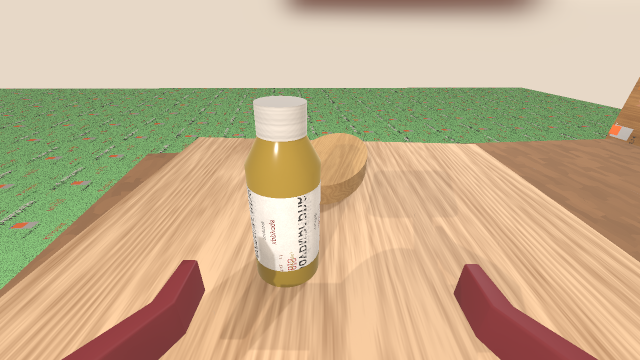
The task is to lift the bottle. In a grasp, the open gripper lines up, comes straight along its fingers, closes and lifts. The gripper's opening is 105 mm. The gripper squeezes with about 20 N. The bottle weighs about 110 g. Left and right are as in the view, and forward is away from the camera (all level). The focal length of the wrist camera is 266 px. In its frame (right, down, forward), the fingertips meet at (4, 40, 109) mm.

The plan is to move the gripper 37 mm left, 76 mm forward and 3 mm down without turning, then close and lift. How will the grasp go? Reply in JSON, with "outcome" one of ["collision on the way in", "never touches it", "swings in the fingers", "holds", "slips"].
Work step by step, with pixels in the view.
Open fingertips: (191, 187) and (349, 190)
Their height above the table: 56 mm
Way in: clear.
The fingers overlap it by 32 mm from their tips.
Width at the pads: 43 mm
Once gripped, the pads press on it head-on.
Weight: about 110 g
Center of mass: (285, 204)
The pads can hold that.
Answer: {"outcome": "holds"}
